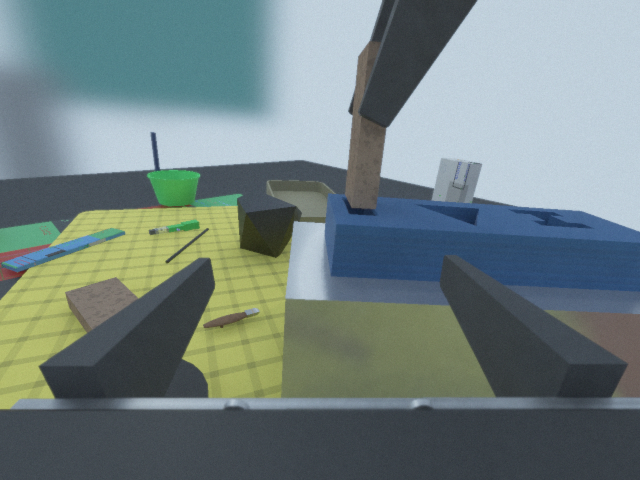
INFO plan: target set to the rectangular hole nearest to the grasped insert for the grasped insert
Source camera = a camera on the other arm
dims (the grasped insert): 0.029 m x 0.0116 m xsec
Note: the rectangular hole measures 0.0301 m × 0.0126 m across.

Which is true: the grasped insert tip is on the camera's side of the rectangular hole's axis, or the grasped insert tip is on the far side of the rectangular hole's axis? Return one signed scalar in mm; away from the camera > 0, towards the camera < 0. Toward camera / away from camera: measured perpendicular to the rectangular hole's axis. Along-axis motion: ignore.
0

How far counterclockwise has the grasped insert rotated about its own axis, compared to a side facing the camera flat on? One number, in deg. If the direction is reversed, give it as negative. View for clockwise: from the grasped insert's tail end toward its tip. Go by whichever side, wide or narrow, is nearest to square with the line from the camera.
10.5

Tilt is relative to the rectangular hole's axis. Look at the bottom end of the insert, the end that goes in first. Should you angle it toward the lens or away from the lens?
away

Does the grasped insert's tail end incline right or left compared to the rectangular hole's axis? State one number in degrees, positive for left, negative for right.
1.1

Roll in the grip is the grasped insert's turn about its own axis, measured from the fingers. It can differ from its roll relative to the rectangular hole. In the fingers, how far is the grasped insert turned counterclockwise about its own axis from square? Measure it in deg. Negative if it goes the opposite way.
-0.4
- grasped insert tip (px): [359, 201]
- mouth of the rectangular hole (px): [358, 205]
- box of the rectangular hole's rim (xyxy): [343, 197, 376, 215]
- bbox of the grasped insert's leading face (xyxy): [344, 194, 376, 209]
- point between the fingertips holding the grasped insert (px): [365, 120]
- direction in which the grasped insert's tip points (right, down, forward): [-0.06, 0.94, 0.35]
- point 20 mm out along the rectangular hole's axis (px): [363, 167]
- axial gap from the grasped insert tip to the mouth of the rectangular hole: 2 mm
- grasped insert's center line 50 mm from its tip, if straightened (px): [373, 95]
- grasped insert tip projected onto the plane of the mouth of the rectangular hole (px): [358, 205]
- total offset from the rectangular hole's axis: 0 mm
